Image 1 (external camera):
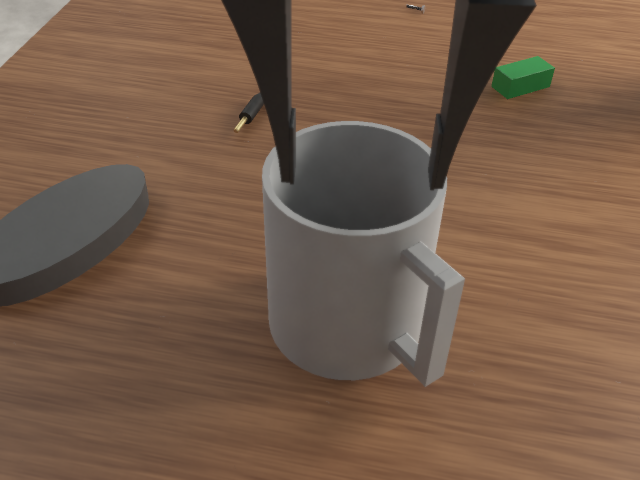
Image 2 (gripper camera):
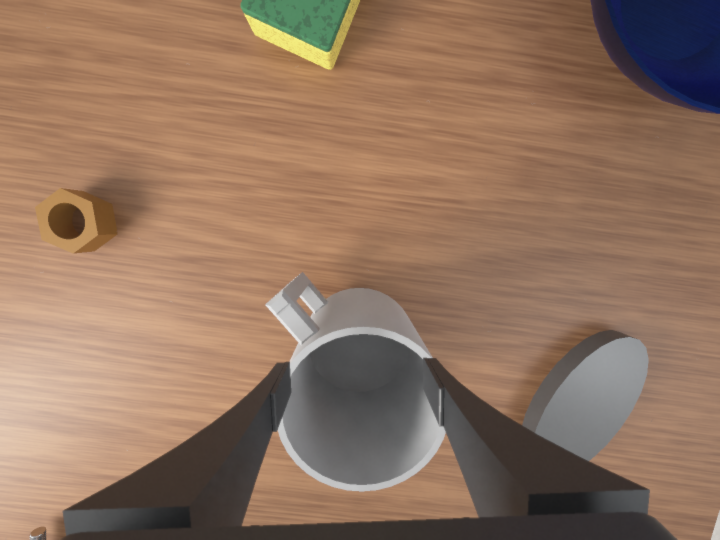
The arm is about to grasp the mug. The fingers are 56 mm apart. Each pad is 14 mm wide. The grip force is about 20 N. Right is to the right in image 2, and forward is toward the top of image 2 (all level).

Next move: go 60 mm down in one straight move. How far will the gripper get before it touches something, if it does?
About 21 mm
